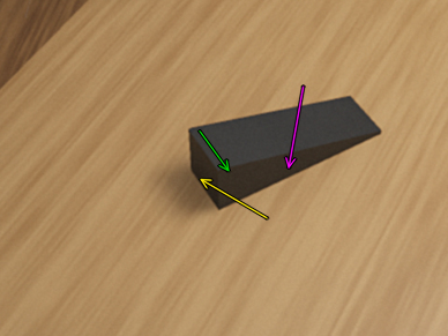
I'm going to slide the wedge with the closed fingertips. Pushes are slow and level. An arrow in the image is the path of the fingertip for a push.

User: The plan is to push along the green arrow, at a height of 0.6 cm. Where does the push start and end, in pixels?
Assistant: From (199, 130) to (228, 170)

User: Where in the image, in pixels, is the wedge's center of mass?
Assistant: (266, 148)

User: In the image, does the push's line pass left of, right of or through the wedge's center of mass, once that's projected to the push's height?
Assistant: Left of it

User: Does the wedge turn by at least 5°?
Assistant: Yes.
